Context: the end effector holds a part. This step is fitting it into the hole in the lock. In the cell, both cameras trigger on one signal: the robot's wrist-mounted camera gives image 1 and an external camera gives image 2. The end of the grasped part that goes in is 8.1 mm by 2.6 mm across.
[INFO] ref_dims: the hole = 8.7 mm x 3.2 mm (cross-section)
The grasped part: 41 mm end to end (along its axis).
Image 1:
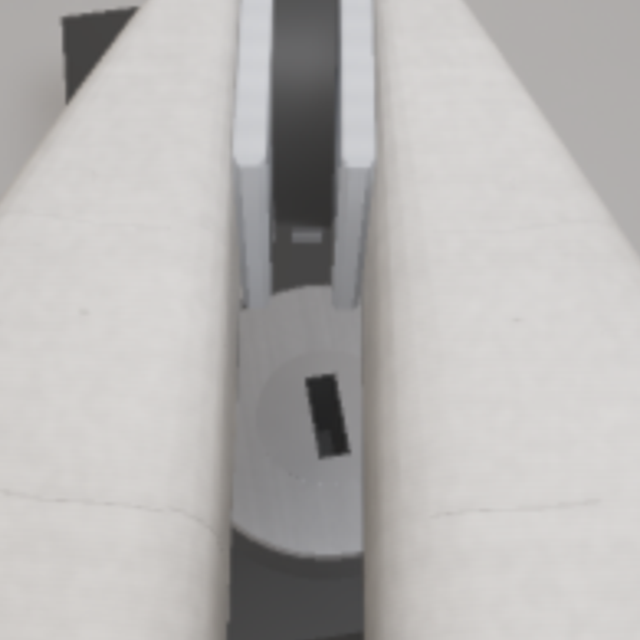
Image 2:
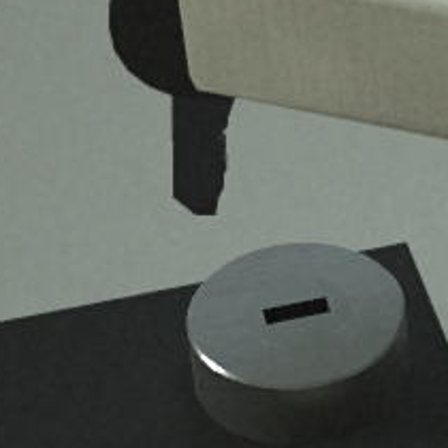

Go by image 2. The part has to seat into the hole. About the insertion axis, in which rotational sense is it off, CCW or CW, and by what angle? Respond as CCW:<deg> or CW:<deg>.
CW:10
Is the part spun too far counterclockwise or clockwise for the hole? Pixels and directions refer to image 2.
Clockwise
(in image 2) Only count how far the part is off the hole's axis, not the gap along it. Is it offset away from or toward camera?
Toward
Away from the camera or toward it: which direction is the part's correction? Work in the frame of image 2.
Away from the camera.
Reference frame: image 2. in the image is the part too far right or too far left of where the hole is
too far left
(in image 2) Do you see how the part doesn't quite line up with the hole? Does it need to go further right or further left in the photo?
It needs to go further right.
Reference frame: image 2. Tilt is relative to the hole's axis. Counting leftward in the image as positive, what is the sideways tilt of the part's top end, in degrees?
-5°
